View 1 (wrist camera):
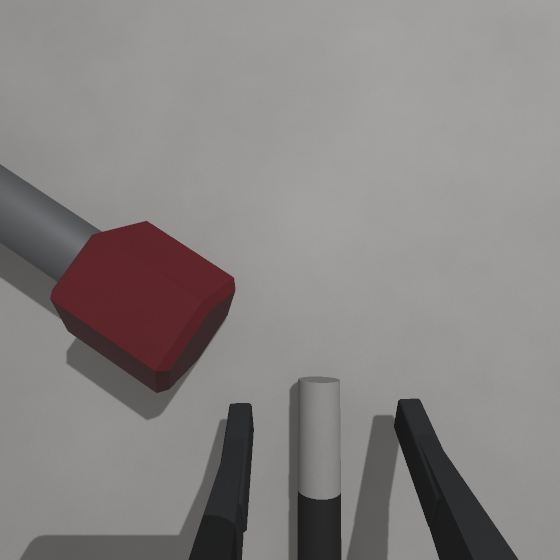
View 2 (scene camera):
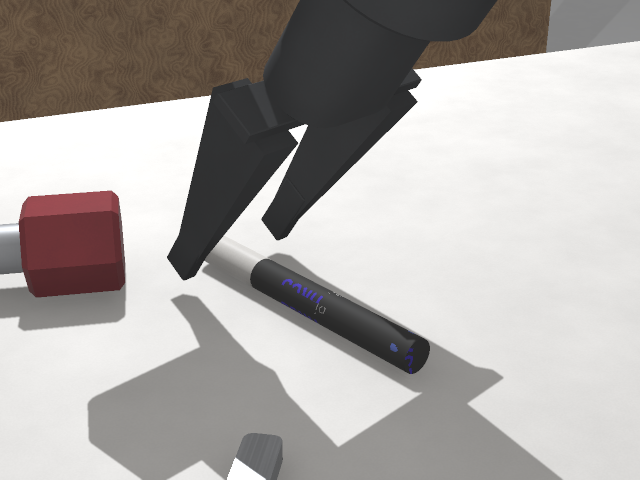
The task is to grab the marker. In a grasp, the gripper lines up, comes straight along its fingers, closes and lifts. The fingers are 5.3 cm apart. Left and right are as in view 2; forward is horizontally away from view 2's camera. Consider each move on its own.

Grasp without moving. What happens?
It's held firmly, and lifts cleanly.

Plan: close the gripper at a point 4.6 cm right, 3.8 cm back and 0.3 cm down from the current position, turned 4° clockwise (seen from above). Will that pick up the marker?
Yes

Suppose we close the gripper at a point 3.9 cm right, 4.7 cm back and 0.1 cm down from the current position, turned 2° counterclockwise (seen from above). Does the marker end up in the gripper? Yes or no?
Yes

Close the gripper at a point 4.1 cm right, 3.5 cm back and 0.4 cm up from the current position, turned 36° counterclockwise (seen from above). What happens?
It slips out of the fingers as they lift.

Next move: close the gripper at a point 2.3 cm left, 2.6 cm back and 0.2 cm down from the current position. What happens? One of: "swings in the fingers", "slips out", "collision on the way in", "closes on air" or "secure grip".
collision on the way in

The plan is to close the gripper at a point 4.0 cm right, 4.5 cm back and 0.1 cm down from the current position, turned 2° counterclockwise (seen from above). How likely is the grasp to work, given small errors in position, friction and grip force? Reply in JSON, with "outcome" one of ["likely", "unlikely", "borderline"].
{"outcome": "likely"}
